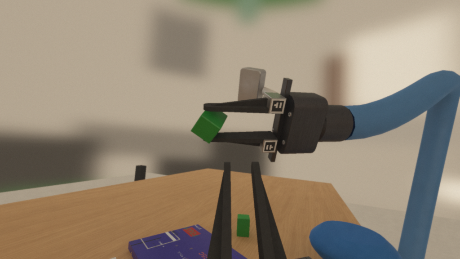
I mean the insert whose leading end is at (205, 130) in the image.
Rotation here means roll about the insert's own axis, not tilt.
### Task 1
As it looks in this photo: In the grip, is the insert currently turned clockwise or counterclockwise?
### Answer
Clockwise
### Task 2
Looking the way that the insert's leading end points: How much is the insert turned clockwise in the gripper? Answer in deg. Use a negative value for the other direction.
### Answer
-30.4
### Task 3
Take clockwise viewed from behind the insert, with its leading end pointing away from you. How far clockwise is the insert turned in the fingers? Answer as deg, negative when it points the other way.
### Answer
-30.4
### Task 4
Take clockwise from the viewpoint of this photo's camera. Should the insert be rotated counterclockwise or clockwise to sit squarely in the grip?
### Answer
Counterclockwise
